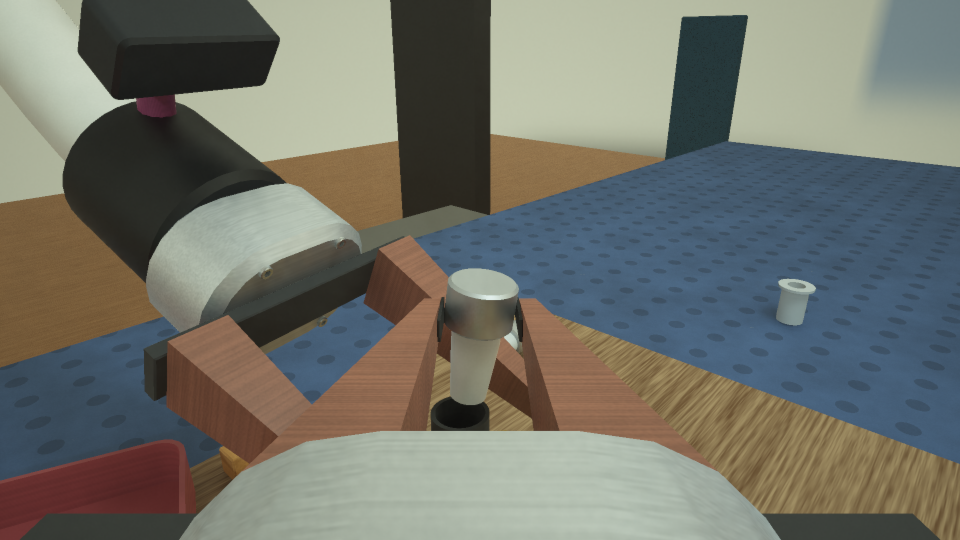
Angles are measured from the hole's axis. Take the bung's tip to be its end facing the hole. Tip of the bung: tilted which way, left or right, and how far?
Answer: 8° to the left
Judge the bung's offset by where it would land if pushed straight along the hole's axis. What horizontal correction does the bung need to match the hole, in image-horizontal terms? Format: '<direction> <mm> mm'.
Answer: left 3 mm
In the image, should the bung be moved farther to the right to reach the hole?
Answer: No
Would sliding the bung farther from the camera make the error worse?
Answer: Yes
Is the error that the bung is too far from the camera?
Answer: Yes
